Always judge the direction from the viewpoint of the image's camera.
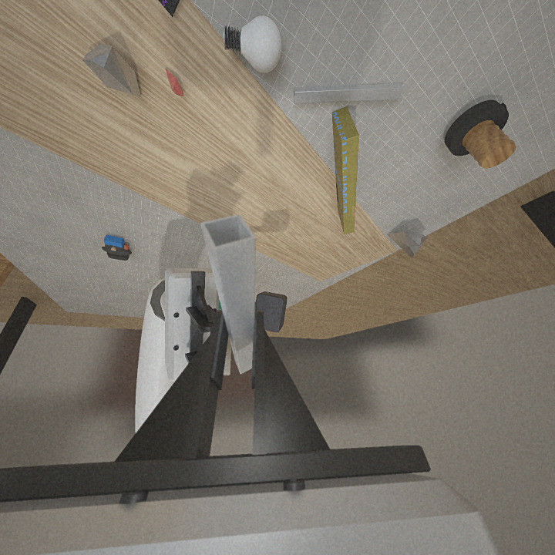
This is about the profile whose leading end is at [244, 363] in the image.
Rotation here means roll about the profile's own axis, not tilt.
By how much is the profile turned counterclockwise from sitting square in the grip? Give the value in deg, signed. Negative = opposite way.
26.8

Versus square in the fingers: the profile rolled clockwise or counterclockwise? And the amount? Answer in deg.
26.8° counterclockwise
